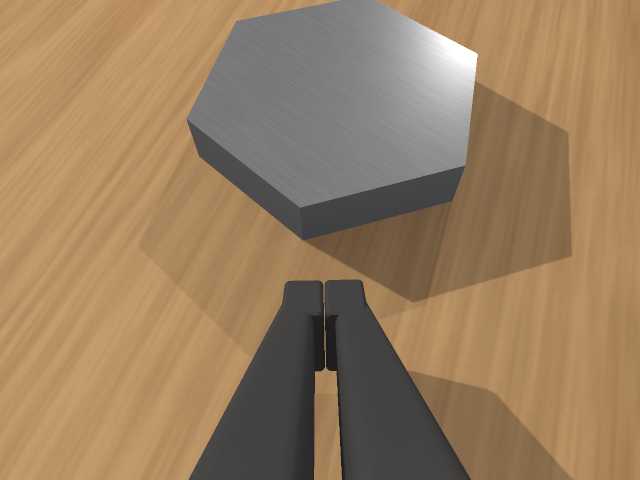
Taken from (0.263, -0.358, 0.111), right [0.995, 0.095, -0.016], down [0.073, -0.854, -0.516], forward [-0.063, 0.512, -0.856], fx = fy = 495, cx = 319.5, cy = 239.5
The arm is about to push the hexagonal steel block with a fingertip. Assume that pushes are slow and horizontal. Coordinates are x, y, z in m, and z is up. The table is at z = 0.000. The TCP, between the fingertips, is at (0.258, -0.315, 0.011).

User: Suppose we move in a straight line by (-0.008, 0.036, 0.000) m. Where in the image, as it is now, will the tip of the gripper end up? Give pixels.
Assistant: (304, 174)

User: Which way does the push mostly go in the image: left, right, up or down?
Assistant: up

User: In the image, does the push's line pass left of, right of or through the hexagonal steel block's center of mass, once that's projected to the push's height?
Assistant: Left of it

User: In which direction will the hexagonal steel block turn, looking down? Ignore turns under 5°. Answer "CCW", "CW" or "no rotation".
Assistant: CW
